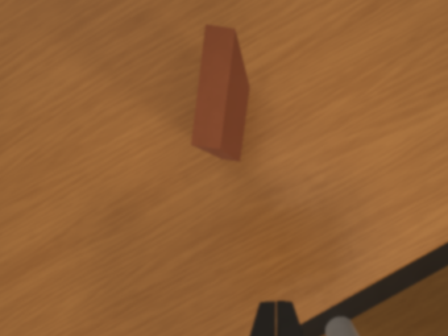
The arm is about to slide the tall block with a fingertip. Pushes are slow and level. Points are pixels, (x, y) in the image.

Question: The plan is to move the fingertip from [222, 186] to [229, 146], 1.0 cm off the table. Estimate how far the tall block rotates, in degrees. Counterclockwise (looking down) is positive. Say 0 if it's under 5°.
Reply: 0
